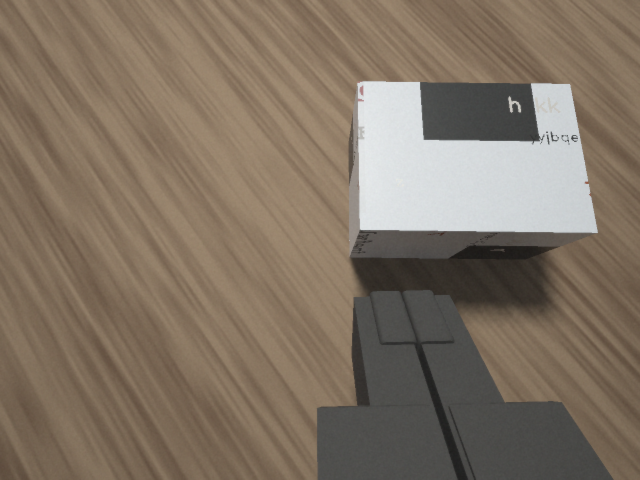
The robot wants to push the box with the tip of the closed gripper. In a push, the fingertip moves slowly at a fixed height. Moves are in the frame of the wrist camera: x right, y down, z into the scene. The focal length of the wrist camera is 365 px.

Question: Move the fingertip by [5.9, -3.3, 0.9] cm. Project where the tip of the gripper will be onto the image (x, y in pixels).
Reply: [568, 220]

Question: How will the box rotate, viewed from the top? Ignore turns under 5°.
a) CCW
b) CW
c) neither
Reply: a

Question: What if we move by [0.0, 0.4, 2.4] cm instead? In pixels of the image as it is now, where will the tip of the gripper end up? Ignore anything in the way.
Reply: [383, 320]

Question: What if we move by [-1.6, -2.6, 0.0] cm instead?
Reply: [345, 239]

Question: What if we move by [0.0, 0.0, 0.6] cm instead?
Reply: [393, 320]
